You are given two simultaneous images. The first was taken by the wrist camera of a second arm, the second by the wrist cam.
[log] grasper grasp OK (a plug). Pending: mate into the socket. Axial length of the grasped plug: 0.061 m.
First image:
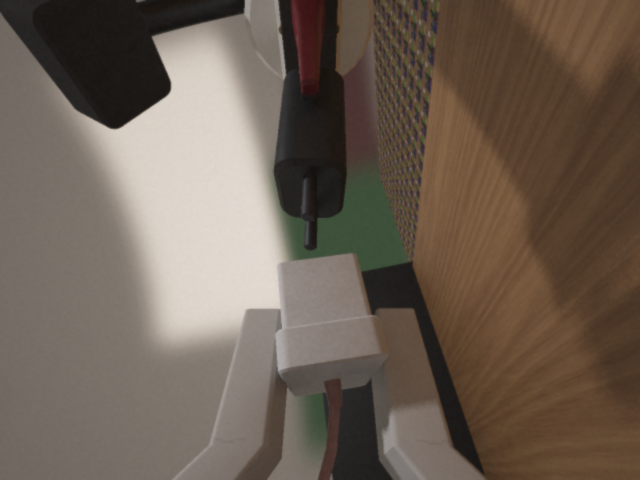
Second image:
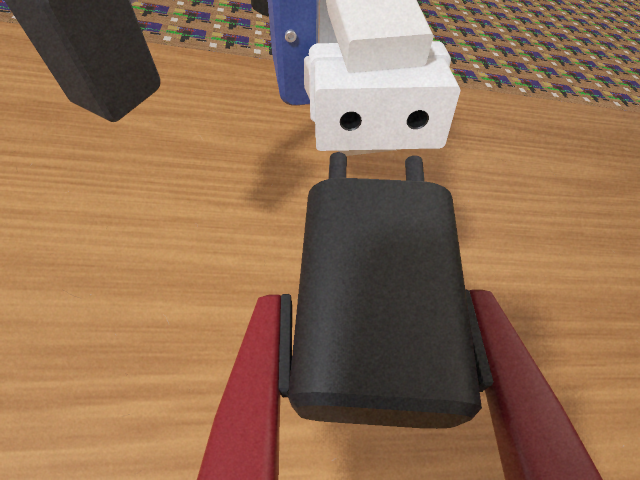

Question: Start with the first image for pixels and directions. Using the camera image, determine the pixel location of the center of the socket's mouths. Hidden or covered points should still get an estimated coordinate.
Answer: (318, 290)

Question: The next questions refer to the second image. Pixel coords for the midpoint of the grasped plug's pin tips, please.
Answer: (375, 158)

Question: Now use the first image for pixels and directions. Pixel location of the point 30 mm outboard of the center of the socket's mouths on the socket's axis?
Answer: (305, 211)

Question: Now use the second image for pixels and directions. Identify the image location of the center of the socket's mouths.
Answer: (384, 120)

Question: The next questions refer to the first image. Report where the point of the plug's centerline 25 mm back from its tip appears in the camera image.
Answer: (311, 172)

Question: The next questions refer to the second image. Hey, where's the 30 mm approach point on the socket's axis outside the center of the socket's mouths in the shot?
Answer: (401, 192)

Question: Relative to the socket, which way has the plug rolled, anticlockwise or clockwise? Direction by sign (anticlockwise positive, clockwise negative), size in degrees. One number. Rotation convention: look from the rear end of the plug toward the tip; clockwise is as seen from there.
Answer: -0.3

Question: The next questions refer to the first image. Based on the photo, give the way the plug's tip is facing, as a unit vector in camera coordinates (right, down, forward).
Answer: [-0.02, 0.89, -0.46]

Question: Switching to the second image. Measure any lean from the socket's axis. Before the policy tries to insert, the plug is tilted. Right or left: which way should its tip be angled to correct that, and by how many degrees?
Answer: Left, 7.7 degrees

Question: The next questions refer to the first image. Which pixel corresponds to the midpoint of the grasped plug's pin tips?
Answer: (309, 234)

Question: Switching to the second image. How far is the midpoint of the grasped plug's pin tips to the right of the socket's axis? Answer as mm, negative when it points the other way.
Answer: -4.2

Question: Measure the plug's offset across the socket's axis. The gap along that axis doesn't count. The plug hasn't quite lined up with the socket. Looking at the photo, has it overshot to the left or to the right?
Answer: It has overshot to the left.

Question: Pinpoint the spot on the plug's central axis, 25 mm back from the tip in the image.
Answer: (377, 242)

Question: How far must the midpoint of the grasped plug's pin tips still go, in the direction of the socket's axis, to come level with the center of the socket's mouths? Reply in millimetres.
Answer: 17.2 mm

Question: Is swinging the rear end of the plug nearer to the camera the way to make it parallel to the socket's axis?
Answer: yes

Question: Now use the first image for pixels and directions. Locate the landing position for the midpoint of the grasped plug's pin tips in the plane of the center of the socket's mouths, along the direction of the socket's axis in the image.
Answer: (317, 284)

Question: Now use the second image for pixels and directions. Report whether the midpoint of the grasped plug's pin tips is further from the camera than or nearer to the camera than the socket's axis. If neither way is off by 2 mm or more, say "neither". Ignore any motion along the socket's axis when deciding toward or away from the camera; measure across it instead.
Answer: neither

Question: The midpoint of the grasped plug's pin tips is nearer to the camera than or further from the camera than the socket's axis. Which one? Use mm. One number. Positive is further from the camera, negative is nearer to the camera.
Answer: -1.4

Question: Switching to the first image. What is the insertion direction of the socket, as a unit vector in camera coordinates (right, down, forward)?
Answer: [0.15, 0.83, -0.54]

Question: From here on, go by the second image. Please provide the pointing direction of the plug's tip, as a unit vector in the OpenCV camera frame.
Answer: [0.06, -0.85, 0.52]

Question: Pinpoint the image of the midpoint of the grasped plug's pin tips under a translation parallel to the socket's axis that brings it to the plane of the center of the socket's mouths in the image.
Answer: (368, 120)
